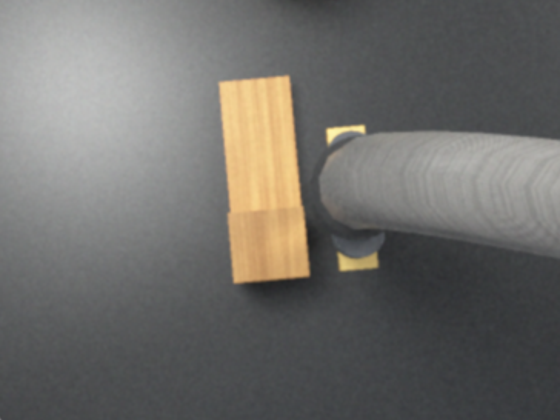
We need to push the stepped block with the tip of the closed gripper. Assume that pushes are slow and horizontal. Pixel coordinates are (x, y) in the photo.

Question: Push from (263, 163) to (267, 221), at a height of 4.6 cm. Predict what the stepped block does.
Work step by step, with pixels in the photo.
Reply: In the photo, it goes mostly down.
The center of mass is at (266, 212).
The push's line passes through the center of mass.
Pushing down, through the center of mass, slides it with almost no turn.
Answer: It slides along with almost no turn.
